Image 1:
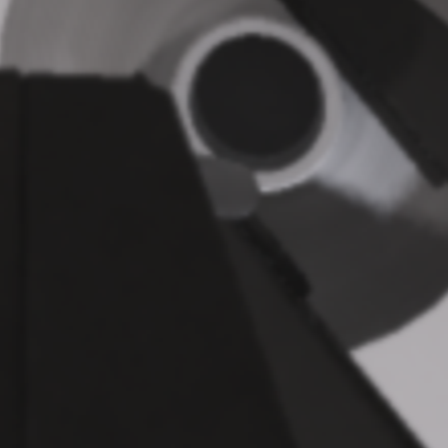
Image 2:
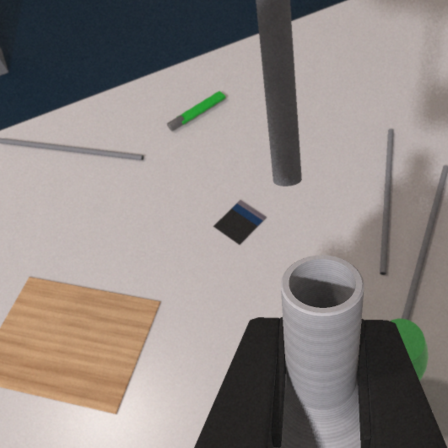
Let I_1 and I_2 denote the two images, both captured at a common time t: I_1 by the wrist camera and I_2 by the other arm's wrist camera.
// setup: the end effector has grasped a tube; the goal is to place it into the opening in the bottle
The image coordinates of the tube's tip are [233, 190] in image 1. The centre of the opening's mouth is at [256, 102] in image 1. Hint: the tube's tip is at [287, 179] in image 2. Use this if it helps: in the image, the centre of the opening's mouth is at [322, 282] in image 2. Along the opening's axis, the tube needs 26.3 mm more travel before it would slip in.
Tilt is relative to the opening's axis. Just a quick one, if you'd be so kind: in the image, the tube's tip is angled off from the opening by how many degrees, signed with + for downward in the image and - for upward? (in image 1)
+5°
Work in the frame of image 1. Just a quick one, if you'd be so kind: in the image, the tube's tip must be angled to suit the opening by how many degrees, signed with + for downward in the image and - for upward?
-5°
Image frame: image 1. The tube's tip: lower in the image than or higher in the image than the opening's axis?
lower
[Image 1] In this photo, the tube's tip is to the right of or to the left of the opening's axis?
left
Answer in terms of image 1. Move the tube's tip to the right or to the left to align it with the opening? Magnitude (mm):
2.2 mm right
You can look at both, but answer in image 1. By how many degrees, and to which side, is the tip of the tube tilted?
8° to the right
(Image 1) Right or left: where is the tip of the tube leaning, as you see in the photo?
right
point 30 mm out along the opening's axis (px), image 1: [255, 115]
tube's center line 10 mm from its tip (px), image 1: [214, 186]
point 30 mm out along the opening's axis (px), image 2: [323, 147]
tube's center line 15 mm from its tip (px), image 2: [279, 84]
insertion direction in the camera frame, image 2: [0.03, 0.79, 0.61]
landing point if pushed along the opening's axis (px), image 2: [292, 295]
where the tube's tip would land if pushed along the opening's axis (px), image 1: [236, 171]
